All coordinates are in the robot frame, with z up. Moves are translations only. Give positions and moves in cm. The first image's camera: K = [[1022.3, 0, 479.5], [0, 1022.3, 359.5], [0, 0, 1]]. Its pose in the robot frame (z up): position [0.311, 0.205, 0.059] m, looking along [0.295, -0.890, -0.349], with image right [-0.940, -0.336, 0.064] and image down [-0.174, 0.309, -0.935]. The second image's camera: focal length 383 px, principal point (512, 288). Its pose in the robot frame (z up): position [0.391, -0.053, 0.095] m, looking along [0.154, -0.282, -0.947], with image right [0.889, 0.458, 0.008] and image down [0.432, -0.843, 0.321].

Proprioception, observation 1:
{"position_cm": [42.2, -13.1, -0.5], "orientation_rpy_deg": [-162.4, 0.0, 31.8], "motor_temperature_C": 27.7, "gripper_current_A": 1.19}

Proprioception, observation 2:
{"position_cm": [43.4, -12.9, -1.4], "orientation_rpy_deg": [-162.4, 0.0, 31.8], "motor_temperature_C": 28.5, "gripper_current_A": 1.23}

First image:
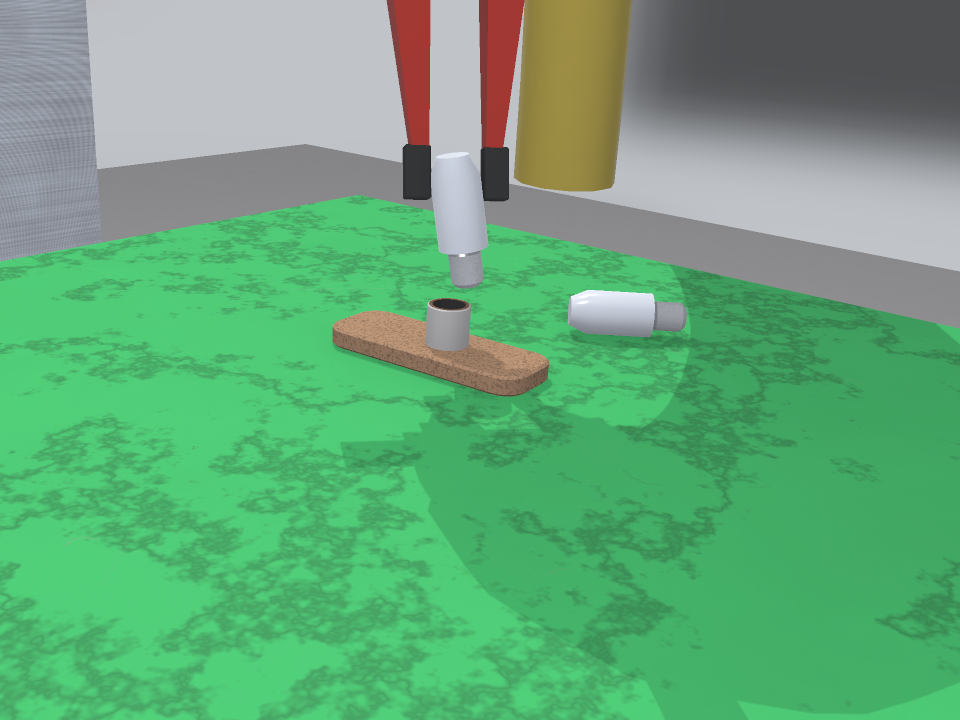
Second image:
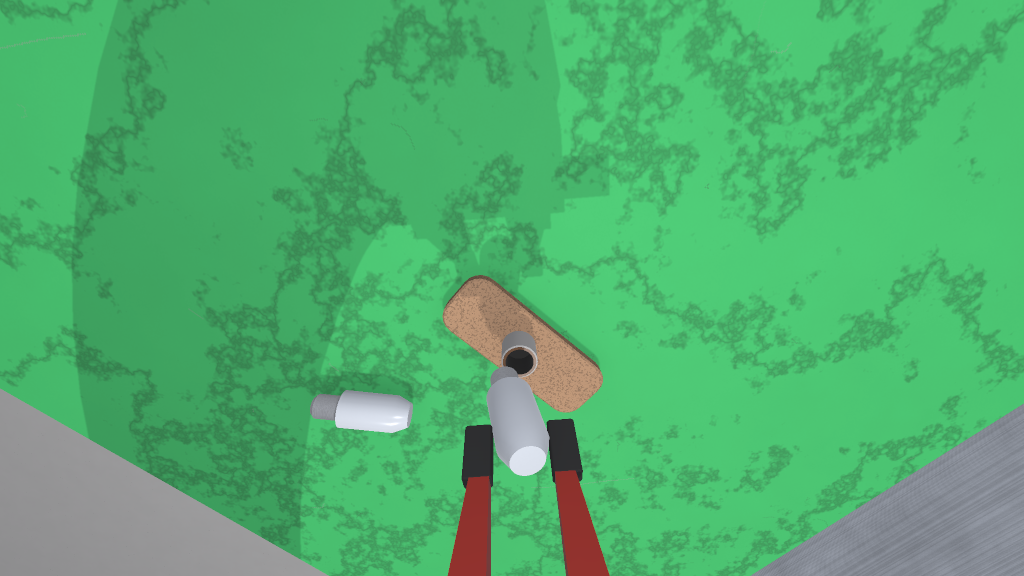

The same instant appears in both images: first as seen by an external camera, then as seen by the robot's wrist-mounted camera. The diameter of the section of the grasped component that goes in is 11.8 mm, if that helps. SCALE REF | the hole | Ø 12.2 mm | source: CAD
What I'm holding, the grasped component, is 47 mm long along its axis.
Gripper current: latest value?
1.23 A
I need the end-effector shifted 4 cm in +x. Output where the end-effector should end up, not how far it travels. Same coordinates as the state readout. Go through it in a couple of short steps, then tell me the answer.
Now at [43.4, -12.9, -1.4]
Move by [4.0, 0.0, 0.0]
x: 43.4 + 4.0 = 47.4
y: -12.9 + 0.0 = -12.9
z: -1.4 + 0.0 = -1.4
So: [47.4, -12.9, -1.4]
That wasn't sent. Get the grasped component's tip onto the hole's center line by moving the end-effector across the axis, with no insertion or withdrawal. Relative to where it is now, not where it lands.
[0.5, 0.6, 0.0]
